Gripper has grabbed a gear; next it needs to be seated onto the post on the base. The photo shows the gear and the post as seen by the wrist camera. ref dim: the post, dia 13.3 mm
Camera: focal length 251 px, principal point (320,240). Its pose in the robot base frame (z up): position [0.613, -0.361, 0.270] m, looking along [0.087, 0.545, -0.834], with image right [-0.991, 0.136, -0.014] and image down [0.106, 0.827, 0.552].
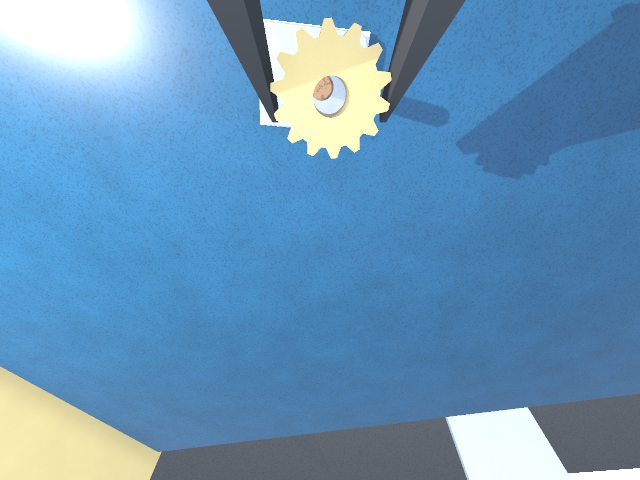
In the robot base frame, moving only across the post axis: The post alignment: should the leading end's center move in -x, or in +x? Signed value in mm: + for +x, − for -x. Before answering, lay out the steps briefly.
Move right ≈ -3.6 mm, along [-0.99, 0.14, 0.00]
Move down in the image ≈ -1.8 mm, along [0.14, 0.99, 0.00]
x: -3.6 × -0.99 + -1.8 × 0.14 = 3.3 mm
Answer: 3.3
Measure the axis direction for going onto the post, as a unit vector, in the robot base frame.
[0.00, 0.00, -1.00]
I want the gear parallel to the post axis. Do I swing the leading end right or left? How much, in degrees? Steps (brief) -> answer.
Leading end at (329,95)
10 mm back along its center line: (330,97)
If it were straight, that would be at (329,97)
The difference has a component of 1.4 px right
At about 2.43 px/mm, that's 1.4 / 2.43 = 0.6 mm
Its tail end leans asin(0.6 / 10) = 3° that way, so its leading end points left
Answer: Right, 3°
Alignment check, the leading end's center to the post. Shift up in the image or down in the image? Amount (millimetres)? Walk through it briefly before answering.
Leading end at (329,95), post at (321,87)
Gap along the axis ≈ 33.6 mm
Pushed straight on, it lands at (328,91)
Its miss has a component of 3.7 px down in the image
Scale that way ≈ 2.1 px/mm
Offset = 3.7 / 2.1 = 1.8 mm
Answer: Up, 1.8 mm
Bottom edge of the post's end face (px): (321,98)
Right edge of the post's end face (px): (331,87)
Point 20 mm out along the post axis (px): (321,89)
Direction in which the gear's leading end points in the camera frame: [-0.05, -0.55, 0.83]
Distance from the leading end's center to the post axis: 4.0 mm
